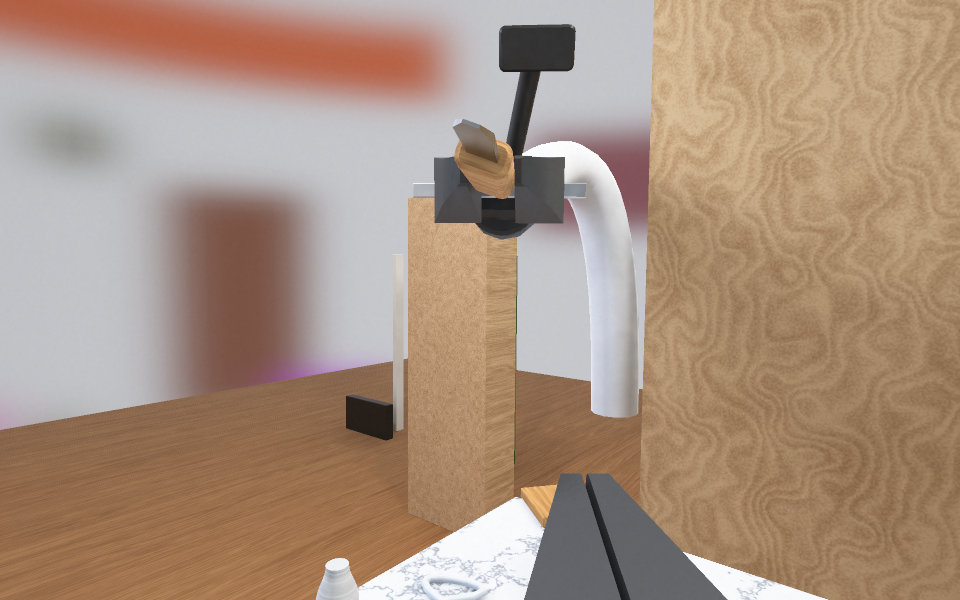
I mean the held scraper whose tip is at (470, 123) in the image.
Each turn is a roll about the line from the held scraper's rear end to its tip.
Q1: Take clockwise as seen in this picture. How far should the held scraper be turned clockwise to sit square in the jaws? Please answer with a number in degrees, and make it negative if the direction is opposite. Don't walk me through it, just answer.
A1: -19
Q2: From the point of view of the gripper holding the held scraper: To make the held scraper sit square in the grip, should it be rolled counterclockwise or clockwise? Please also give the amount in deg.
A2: clockwise, 19°
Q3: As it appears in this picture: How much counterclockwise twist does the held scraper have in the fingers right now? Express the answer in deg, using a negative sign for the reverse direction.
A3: -19
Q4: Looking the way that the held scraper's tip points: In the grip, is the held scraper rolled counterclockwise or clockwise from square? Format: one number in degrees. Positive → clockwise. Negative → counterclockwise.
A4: -19
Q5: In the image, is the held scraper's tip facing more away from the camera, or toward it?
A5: toward
